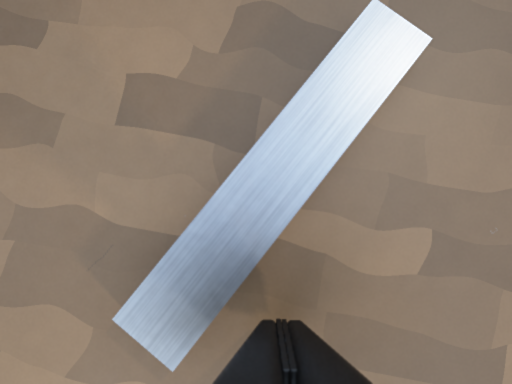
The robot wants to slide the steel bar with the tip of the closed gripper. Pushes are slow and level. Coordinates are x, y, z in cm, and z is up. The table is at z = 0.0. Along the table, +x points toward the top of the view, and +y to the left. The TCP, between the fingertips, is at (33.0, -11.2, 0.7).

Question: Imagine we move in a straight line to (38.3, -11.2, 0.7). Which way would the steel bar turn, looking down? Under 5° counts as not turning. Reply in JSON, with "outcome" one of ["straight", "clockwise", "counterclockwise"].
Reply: {"outcome": "clockwise"}

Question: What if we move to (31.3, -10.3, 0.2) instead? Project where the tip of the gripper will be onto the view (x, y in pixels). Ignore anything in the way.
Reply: (254, 381)

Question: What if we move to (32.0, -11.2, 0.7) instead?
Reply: (281, 366)

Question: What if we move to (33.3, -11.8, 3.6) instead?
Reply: (309, 353)
